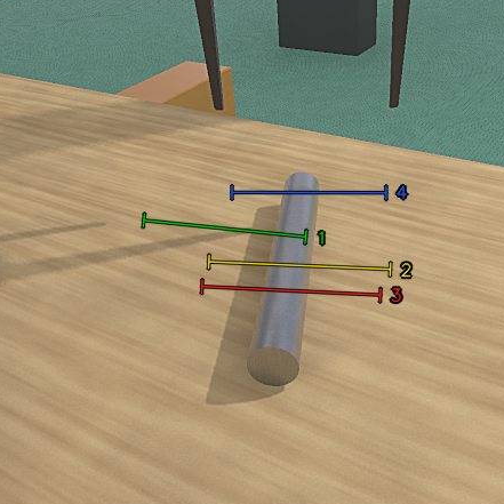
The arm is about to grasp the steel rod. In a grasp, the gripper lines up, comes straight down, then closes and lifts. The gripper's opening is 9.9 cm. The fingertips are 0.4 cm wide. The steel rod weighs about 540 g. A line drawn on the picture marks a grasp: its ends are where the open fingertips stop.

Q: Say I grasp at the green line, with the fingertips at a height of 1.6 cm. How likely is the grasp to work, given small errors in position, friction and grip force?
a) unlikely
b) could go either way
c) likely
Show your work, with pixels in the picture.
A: Open fingertips: (143, 220) and (305, 236)
Way in: a finger hits the steel rod at (305, 233).
Answer: a
